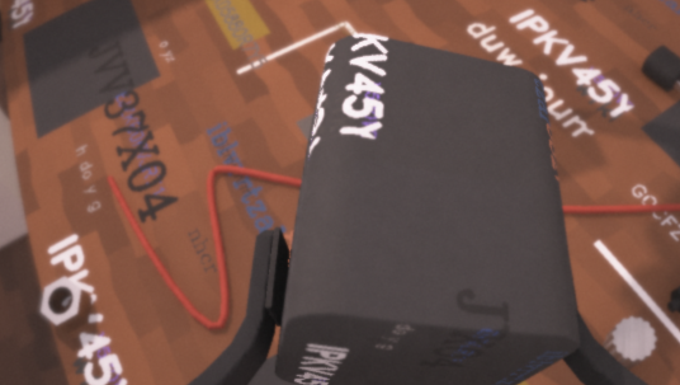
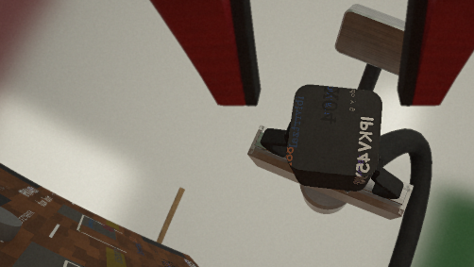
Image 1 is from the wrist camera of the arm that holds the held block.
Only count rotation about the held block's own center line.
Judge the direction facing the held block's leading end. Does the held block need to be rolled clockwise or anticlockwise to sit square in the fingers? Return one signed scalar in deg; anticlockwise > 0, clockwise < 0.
-15.6

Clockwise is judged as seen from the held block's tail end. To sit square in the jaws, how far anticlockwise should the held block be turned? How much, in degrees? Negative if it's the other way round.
15.6

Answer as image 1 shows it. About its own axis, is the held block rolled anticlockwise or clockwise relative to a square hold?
clockwise

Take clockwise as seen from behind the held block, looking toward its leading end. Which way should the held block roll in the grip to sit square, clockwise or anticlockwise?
anticlockwise
